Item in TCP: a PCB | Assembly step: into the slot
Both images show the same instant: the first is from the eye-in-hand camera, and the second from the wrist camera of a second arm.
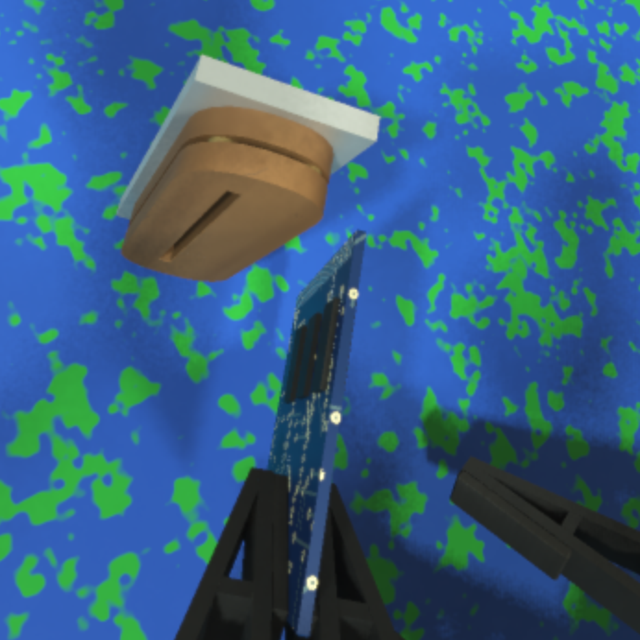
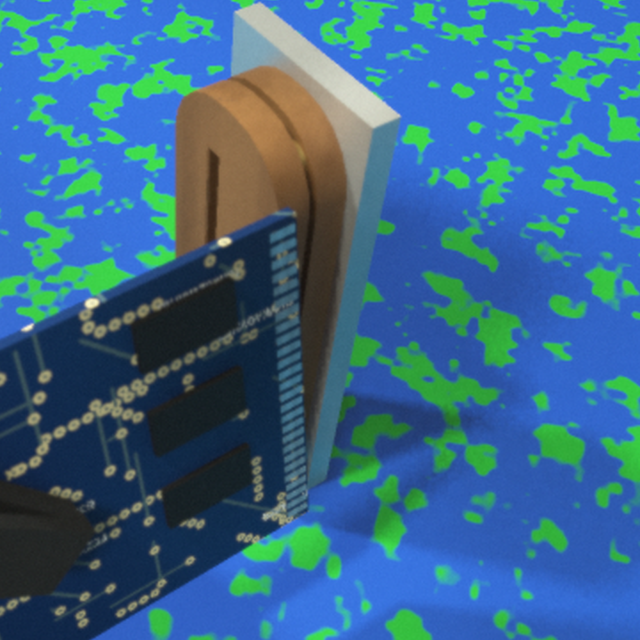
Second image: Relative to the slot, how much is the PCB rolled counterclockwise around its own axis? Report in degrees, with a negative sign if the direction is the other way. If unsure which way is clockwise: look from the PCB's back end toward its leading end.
+11
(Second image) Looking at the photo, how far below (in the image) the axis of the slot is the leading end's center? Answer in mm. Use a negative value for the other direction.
+16.5
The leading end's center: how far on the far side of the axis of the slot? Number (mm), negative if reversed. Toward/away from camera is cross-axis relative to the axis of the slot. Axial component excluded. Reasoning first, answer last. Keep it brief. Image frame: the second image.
The second image: leading end at (300, 377), slot at (208, 294)
The first image: leading end at (326, 268), slot at (193, 232)
Let g be the gap along the axis, d the offset away from the second image's camera, and s the offset downward in the second image
s ≈ 16.5 mm
In the second image it looks -6.6 mm out along the axis: 0.92 g + 0.39 d - 0.02 s = -6.6
In the first image it looks 25.4 mm across the axis (right is positive): -0.7 d + 0.72 s = 25.4
Solving: g = 1.4 mm, d = -19.3 mm
Answer: -19.3
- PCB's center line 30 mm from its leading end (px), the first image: (298, 440)
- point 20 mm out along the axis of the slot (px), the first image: (166, 340)
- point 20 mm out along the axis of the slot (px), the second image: (94, 347)
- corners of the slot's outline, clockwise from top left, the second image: (208, 149), (218, 158), (207, 405), (200, 396)
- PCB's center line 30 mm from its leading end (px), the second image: (107, 480)
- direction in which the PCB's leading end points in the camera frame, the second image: [0.84, -0.42, 0.34]
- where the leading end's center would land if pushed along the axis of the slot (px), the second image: (309, 372)
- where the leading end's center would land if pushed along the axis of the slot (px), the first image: (327, 260)
